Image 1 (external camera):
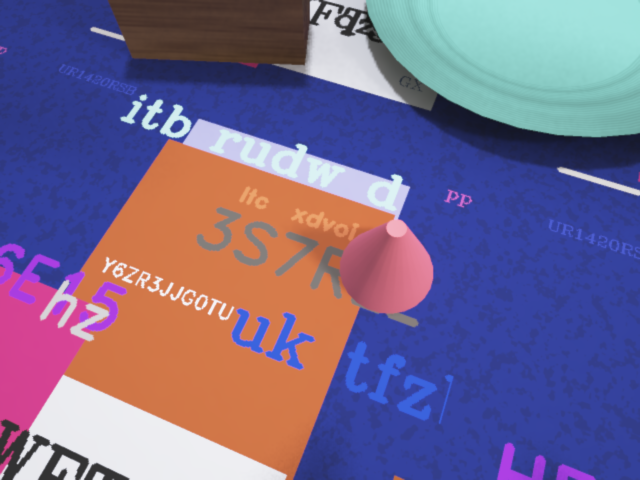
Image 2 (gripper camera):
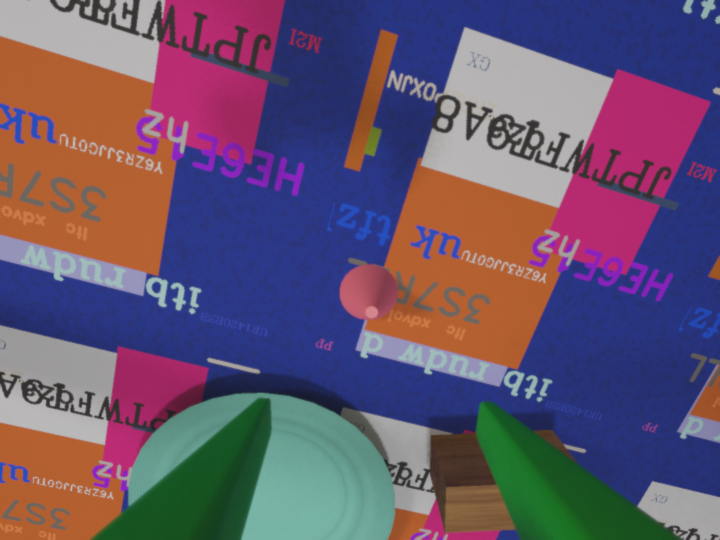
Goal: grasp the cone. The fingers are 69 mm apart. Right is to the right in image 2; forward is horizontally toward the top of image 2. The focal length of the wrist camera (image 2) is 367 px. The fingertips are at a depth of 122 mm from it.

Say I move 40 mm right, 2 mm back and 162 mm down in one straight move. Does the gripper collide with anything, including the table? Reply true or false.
true
